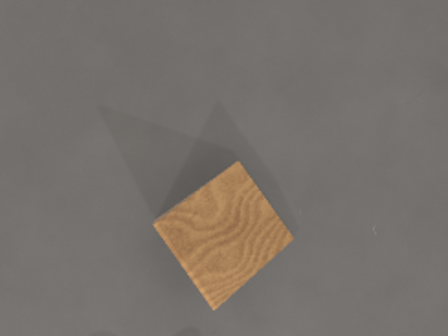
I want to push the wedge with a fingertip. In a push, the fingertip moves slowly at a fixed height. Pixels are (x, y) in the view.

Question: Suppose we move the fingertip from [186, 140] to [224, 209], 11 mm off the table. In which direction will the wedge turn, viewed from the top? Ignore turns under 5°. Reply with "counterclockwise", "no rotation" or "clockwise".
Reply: clockwise
